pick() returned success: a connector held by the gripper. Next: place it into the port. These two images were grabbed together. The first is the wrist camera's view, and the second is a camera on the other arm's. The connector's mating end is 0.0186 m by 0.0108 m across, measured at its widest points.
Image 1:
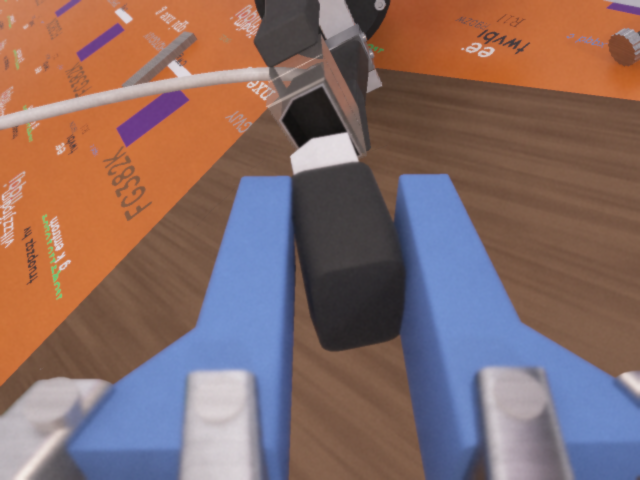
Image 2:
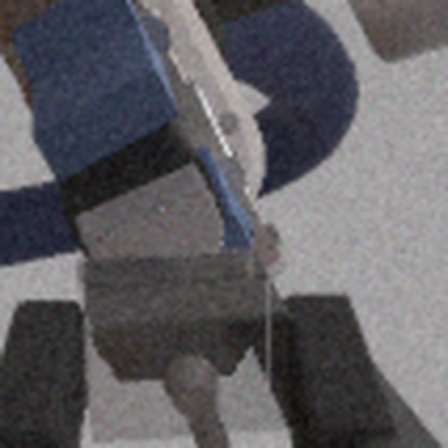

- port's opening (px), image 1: (318, 133)
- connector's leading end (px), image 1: (322, 178)
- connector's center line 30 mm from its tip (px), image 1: (357, 298)
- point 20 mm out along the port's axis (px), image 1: (322, 188)
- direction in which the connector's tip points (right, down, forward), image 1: [-0.17, -0.69, 0.71]
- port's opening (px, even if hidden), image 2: (165, 304)
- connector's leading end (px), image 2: (161, 249)
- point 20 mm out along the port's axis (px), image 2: (149, 254)
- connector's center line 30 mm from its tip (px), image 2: (126, 171)
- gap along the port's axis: 19.2 mm
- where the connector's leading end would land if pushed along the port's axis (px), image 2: (177, 296)
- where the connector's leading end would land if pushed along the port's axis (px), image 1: (318, 126)
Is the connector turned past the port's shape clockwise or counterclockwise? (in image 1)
clockwise
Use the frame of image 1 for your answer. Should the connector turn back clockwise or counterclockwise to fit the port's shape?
counterclockwise
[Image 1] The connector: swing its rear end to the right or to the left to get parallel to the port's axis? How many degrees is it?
left, 8°
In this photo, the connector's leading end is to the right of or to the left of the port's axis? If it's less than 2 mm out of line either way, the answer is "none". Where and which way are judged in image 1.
none
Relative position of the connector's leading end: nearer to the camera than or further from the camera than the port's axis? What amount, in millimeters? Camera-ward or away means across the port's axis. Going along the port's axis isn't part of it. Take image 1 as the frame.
nearer, 1.8 mm
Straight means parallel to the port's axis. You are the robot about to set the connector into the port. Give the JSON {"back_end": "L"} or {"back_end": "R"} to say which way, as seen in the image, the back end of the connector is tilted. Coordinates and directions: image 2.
{"back_end": "L"}
